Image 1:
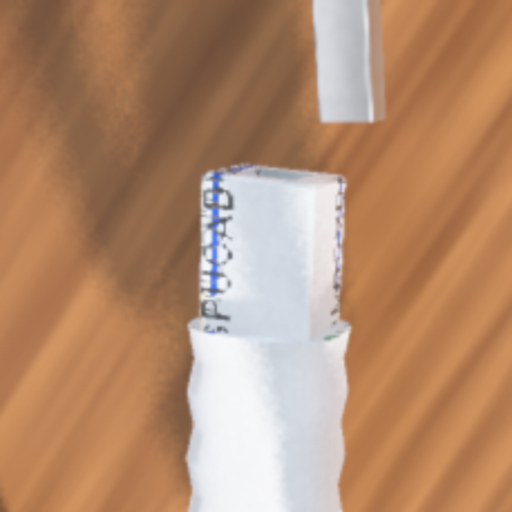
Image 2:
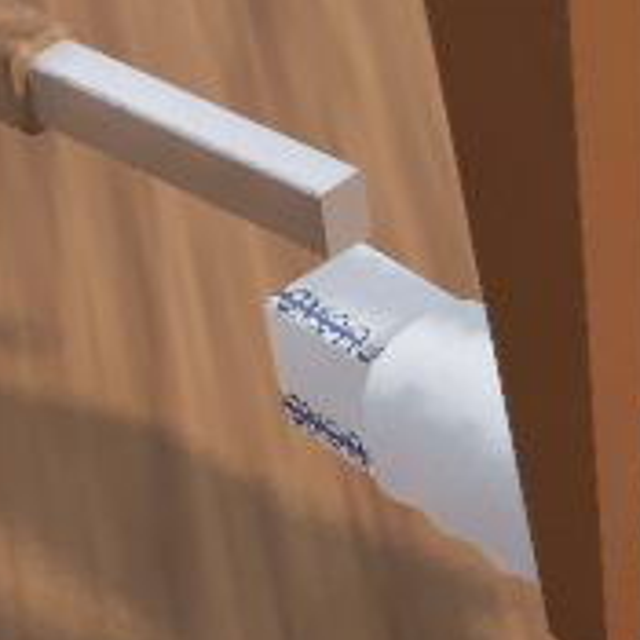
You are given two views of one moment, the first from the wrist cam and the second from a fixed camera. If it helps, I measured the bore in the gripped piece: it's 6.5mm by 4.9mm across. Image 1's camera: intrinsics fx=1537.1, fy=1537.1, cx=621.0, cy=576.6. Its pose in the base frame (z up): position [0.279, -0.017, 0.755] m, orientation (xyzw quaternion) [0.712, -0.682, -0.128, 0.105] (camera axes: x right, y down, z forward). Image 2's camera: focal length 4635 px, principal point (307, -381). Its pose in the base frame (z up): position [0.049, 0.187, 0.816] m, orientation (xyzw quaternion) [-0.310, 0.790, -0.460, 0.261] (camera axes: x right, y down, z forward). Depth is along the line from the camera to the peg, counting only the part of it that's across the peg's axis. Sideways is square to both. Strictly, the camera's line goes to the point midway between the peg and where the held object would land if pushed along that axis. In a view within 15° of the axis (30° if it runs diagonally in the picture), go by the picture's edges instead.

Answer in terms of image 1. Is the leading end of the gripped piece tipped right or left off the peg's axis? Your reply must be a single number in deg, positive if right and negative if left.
6
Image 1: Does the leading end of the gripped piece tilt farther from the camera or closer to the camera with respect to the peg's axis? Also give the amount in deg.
1 degree closer
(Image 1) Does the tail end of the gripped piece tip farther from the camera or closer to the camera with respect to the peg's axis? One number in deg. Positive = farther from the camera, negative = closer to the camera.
1
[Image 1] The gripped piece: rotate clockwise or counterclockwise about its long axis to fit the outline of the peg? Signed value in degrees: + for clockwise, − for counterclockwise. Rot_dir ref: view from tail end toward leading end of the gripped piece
2
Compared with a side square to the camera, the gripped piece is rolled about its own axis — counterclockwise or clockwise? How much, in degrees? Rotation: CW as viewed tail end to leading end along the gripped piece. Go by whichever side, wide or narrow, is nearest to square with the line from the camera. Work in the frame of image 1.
16 degrees counterclockwise
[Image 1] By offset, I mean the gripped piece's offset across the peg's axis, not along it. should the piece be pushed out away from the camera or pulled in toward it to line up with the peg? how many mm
pulled in toward the camera, 5.6 mm
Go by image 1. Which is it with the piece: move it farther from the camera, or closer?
Move it closer to the camera, 5.6 mm.
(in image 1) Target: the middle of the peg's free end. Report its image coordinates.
(353, 120)
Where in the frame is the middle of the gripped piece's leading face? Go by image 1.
(276, 174)
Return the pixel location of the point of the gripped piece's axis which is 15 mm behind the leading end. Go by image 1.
(271, 350)
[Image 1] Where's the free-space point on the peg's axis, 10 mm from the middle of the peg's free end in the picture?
(360, 246)
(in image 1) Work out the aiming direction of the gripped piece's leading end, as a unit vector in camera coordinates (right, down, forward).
[0.10, -0.94, -0.33]
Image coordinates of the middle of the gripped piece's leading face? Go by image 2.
(323, 331)
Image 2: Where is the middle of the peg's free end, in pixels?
(346, 215)
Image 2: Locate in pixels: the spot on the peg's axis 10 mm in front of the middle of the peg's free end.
(444, 260)
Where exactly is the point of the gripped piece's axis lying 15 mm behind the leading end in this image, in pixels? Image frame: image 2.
(457, 414)
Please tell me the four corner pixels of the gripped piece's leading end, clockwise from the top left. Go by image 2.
(260, 299), (362, 238), (383, 361), (283, 423)
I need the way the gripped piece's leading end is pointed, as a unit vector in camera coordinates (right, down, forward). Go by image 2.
[-0.62, -0.27, 0.73]
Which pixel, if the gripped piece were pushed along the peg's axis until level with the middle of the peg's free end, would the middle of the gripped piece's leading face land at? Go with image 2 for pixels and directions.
(279, 310)
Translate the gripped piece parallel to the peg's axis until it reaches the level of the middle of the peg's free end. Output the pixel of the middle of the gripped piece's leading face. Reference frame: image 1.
(272, 118)
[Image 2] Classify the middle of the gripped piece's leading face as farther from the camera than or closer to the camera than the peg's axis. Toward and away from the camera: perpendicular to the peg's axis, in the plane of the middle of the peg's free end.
Closer
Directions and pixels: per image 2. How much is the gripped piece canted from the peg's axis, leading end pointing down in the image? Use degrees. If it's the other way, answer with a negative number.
-4
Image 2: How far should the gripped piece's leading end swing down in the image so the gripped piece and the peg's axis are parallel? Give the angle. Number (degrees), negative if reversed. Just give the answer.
4
